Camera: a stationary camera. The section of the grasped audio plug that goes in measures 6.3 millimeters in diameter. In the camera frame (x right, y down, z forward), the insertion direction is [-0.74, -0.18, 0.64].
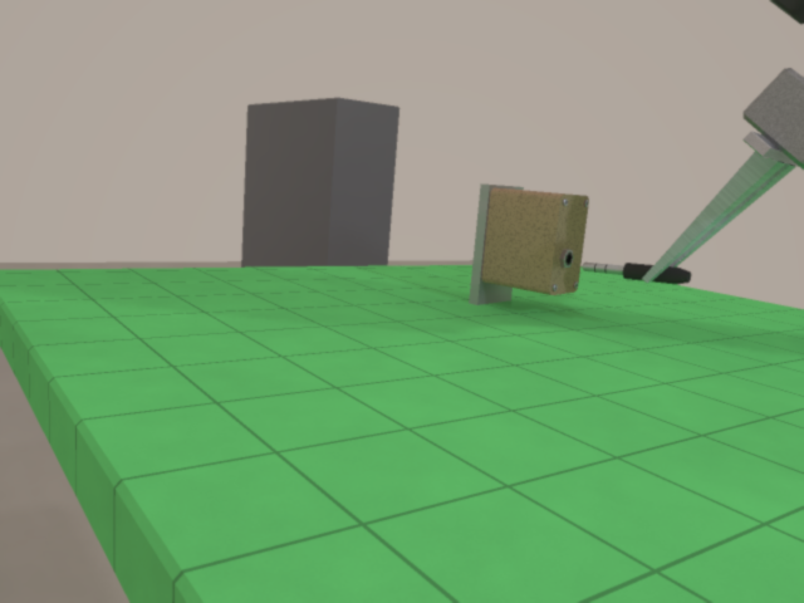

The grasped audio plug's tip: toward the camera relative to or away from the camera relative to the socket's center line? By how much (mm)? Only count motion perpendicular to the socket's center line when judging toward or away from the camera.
away, 0.7 mm
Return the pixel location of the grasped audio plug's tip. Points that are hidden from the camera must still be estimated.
[583, 266]
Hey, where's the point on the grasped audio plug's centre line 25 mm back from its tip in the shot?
[618, 270]
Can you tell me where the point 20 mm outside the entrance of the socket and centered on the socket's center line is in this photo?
[595, 263]
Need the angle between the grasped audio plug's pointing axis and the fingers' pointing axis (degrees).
50 degrees
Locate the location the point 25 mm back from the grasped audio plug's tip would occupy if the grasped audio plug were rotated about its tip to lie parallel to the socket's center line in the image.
[618, 272]
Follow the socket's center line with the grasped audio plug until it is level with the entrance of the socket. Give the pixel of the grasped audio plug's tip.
[568, 264]
